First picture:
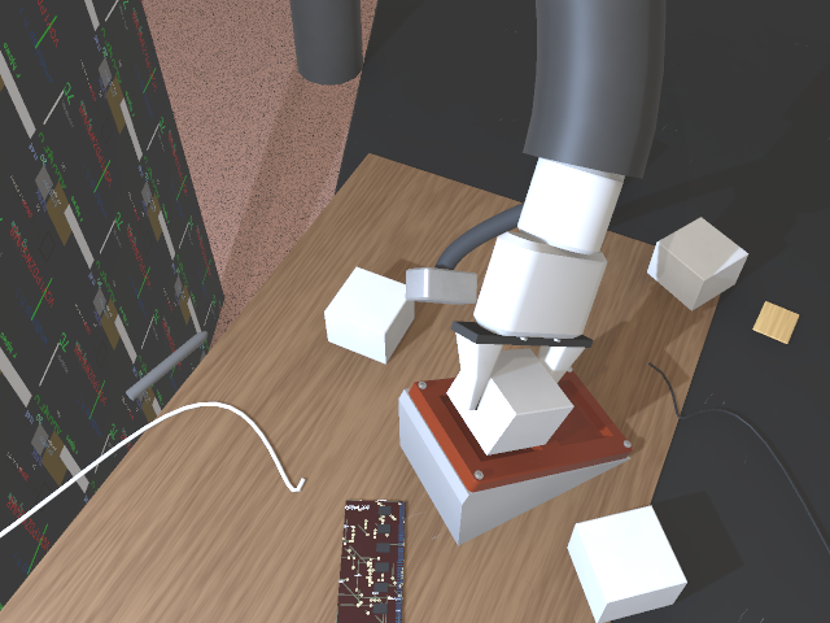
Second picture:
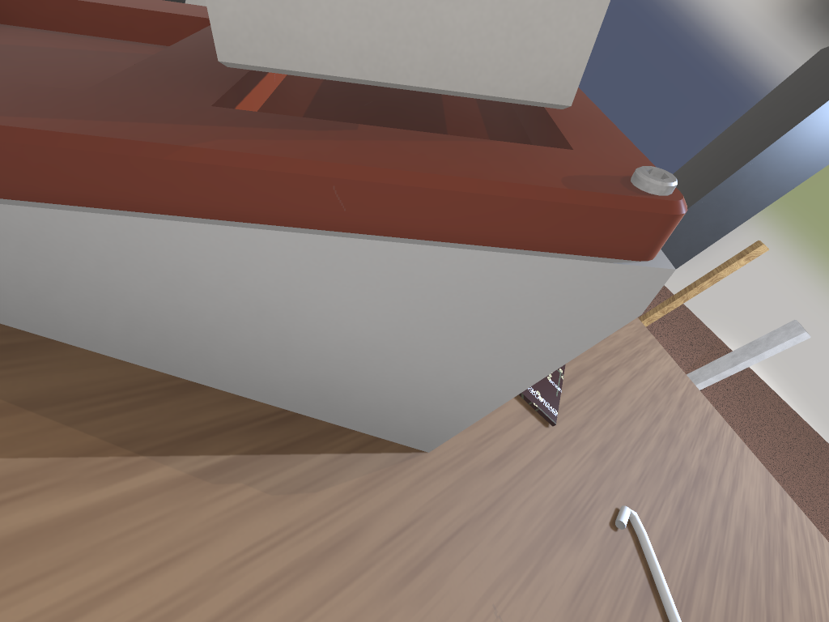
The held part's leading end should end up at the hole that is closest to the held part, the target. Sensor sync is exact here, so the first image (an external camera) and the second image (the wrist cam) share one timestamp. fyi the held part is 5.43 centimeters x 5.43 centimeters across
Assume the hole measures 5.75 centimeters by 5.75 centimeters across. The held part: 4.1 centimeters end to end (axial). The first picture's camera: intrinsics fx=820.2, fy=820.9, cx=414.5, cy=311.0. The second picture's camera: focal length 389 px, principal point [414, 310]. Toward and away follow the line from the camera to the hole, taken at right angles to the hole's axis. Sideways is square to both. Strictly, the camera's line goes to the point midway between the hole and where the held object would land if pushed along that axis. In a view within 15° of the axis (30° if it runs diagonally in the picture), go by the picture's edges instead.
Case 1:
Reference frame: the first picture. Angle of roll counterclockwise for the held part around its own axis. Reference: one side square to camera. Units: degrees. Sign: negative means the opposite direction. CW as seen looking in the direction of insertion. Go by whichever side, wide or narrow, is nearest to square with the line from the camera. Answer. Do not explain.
-32
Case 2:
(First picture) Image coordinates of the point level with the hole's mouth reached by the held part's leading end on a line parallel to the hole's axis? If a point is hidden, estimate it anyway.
[492, 424]
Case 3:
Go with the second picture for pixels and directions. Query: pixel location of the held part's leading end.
[404, 49]
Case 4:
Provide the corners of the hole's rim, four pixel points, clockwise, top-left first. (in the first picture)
[438, 395], [499, 388], [542, 449], [481, 461]
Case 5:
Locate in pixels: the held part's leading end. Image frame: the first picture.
[495, 419]
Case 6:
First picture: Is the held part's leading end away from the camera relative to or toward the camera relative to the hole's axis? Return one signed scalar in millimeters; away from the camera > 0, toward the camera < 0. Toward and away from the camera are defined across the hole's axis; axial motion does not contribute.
-0.4
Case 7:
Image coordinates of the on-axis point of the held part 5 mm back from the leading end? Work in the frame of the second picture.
[406, 19]
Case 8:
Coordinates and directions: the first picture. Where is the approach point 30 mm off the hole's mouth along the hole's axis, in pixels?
[511, 393]
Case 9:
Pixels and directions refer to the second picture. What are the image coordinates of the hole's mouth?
[403, 76]
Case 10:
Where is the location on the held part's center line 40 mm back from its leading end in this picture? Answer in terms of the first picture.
[522, 380]
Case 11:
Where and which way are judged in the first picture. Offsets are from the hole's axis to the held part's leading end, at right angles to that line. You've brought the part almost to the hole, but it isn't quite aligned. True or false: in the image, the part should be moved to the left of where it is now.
True
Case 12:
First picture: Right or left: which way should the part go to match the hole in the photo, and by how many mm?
Left, 1.2 mm
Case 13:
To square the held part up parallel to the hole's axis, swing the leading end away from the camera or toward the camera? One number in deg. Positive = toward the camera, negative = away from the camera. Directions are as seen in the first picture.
0
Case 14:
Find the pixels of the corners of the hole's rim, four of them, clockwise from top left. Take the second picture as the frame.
[211, 106], [293, 30], [512, 60], [573, 150]
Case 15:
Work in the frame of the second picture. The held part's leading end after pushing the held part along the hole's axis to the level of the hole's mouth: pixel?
[401, 75]
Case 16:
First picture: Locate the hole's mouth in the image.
[491, 422]
